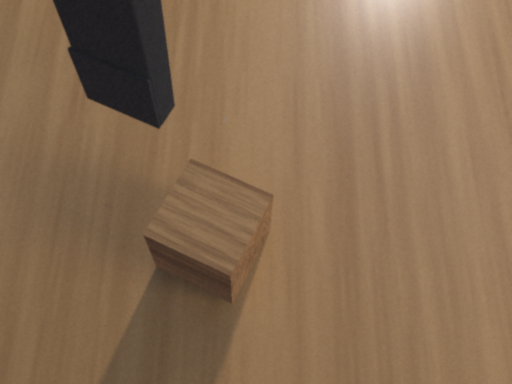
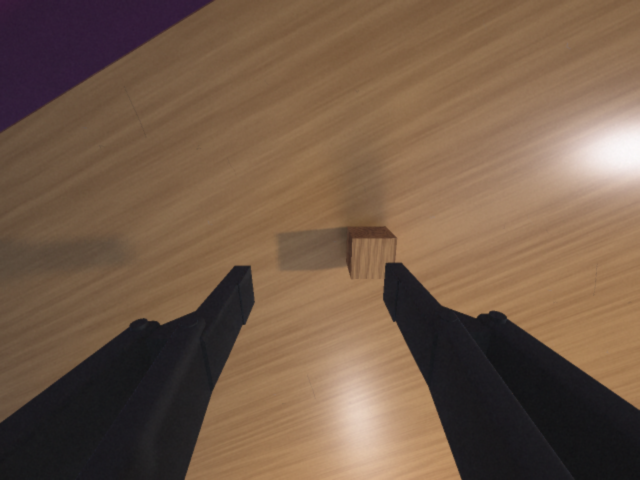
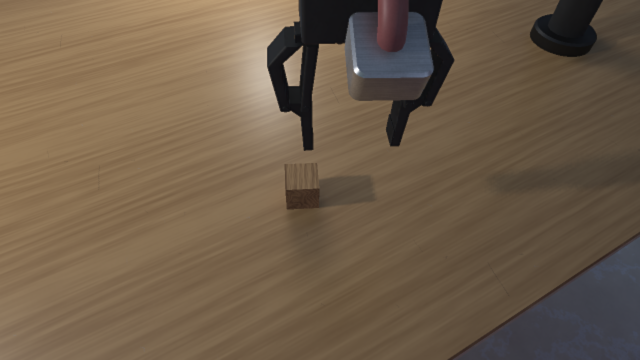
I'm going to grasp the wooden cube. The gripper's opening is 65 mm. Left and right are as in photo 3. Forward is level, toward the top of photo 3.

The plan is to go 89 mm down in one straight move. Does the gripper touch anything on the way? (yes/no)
yes
